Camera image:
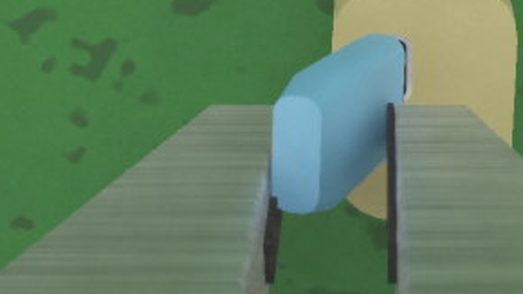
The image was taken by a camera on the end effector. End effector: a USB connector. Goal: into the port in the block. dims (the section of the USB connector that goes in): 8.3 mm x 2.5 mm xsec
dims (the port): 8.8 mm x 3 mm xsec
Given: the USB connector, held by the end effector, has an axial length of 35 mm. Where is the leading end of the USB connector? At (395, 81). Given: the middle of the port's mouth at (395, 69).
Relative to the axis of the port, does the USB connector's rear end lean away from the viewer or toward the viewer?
toward

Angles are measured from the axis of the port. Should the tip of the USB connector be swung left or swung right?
It should be swung left.

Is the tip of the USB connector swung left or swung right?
It's swung right.

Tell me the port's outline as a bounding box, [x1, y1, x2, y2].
[383, 39, 407, 99]

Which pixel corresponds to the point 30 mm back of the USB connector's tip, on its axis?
(313, 142)

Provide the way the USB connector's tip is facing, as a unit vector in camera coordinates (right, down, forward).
[0.29, -0.16, 0.94]

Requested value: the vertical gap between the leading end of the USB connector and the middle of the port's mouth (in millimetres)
2.9 mm

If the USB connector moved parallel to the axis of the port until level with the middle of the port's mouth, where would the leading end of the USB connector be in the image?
(395, 70)
